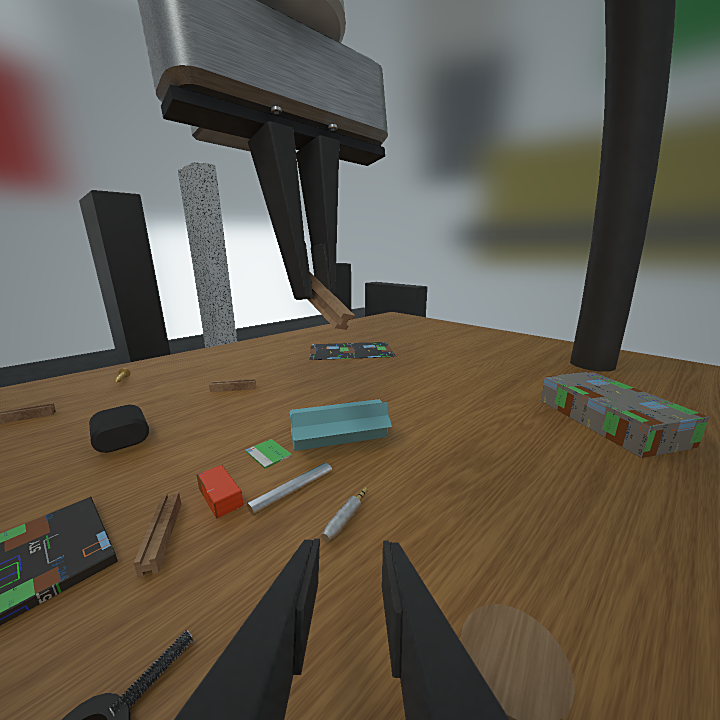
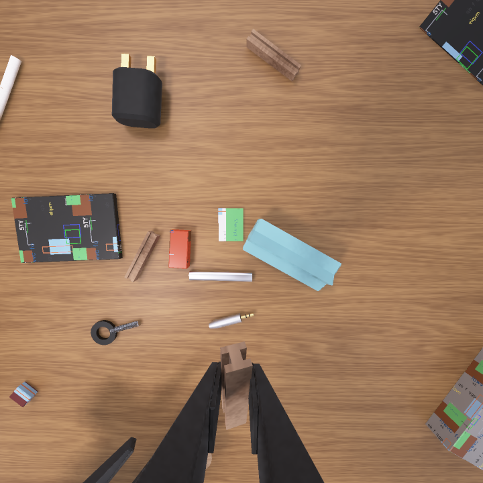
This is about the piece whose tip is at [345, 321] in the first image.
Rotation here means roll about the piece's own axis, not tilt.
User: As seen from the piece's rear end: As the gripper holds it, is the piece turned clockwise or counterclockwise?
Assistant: Counterclockwise
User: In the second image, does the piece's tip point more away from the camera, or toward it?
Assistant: Away
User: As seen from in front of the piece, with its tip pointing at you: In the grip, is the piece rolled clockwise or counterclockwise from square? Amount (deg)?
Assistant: Clockwise, 17.0 degrees
